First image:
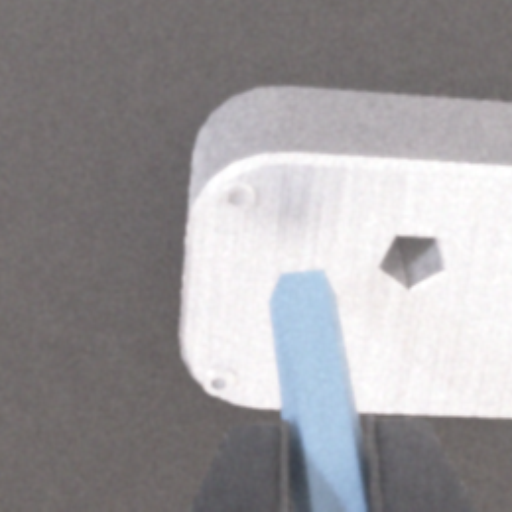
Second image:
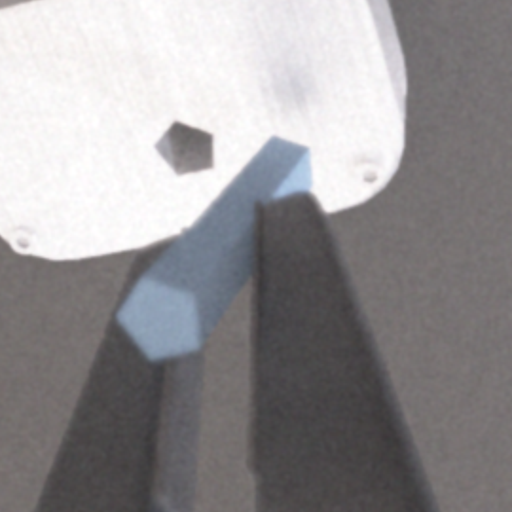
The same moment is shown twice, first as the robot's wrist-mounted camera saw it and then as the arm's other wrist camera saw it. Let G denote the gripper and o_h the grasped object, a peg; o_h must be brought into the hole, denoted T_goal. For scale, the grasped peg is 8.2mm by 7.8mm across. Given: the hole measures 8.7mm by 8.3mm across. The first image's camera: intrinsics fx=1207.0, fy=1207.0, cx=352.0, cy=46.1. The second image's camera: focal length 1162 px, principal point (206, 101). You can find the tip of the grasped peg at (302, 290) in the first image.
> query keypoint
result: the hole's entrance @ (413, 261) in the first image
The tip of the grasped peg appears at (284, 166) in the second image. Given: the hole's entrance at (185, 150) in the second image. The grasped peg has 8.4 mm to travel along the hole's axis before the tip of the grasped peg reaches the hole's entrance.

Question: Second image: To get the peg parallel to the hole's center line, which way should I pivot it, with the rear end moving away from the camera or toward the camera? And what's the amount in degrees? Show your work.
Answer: If it were straight, the peg would be seen about 31° from end-on
It's seen about 24° from end-on
Its rear end leans 31 - 24 = 7° toward the camera, so its tip points away from the camera
So: Away, 7°
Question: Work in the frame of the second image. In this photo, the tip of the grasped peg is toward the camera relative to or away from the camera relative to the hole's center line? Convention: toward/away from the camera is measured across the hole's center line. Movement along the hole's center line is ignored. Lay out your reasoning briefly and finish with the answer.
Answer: The second image: tip at (284, 166), hole at (185, 150)
The first image: tip at (302, 290), hole at (413, 261)
Let g be the gap along the axis, d the offset away from the second image's camera, and s the offset to the right in the second image
s ≈ 12.7 mm
In the second image it looks -2.4 mm out along the axis: 0.53 g + 0.85 d - 0.07 s = -2.4
In the first image it looks 0.4 mm out along the axis: 0.58 g - 0.52 d - 0.63 s = 0.4
Solving: g = 8.3 mm, d = -6.9 mm
So: Toward
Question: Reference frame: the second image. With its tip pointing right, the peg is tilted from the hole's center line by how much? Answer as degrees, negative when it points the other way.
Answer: 11
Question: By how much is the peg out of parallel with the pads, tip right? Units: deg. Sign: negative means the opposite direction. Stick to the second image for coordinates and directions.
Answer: 6
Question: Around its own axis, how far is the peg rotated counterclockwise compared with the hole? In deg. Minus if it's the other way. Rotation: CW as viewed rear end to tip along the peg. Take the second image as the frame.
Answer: 8
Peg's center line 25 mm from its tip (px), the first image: (331, 478)
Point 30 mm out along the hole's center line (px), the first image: (451, 427)
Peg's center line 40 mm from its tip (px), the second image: (172, 305)
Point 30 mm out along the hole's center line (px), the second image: (135, 284)
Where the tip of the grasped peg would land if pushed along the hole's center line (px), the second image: (291, 133)
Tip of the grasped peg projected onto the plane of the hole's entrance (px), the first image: (299, 250)
